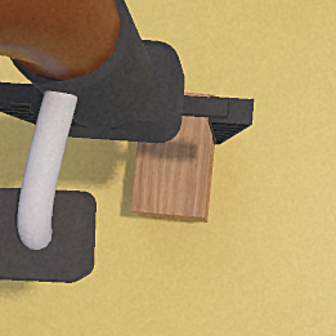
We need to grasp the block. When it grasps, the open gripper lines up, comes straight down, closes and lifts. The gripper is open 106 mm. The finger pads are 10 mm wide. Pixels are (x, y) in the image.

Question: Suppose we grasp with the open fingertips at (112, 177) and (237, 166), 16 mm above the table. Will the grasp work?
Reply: Yes
